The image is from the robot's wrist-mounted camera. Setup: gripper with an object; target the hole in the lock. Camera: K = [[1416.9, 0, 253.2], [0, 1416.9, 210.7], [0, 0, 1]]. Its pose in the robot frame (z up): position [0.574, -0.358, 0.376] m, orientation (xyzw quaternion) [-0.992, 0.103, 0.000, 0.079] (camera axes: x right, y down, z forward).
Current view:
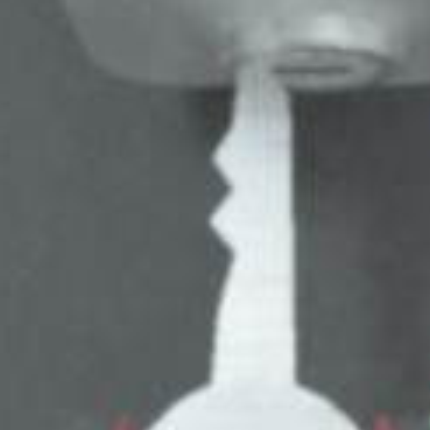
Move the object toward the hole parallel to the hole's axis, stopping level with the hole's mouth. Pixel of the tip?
(249, 69)

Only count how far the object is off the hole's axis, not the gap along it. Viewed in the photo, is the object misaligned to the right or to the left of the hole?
Left

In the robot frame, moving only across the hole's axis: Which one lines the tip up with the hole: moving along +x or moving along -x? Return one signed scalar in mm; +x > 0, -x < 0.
6

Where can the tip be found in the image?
(249, 72)

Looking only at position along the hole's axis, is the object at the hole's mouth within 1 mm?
Yes

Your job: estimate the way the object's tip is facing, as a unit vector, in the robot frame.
[0.19, 0.98, -0.10]

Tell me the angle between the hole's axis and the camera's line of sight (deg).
75

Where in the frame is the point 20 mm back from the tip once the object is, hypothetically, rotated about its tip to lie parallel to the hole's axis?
(249, 258)

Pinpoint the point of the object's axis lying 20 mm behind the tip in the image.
(251, 255)

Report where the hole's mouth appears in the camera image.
(311, 70)

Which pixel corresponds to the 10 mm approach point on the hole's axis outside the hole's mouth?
(312, 162)

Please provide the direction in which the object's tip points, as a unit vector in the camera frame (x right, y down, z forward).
[-0.01, -0.97, 0.25]
